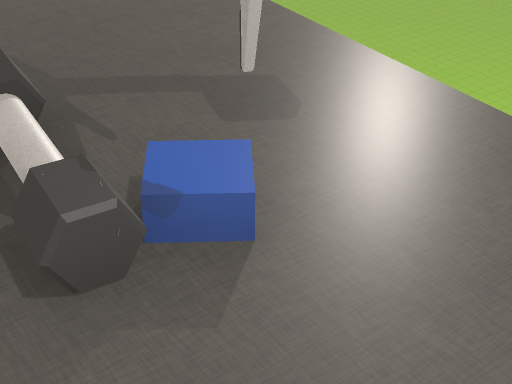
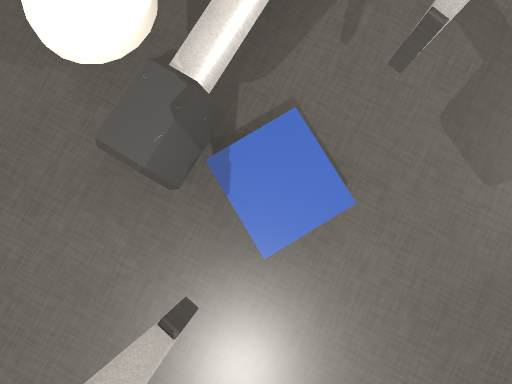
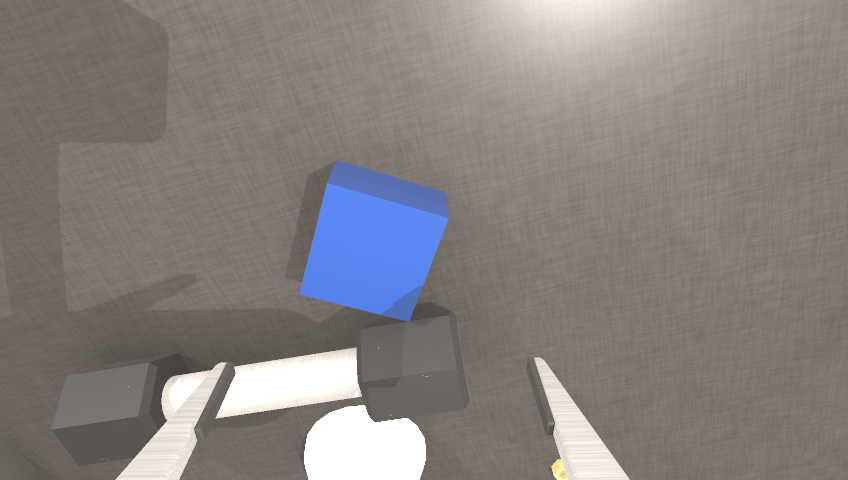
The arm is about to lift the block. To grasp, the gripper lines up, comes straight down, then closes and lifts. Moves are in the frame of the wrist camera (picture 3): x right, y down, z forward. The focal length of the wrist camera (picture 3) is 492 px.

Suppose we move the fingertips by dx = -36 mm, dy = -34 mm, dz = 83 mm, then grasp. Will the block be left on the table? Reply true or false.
true

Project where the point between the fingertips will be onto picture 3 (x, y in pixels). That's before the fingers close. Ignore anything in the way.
(317, 243)

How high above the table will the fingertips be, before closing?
13 mm

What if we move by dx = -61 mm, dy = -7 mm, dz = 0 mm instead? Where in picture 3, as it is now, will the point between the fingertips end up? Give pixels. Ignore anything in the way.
(168, 341)

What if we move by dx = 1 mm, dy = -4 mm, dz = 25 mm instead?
(391, 332)

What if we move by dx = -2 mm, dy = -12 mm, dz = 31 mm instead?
(383, 307)
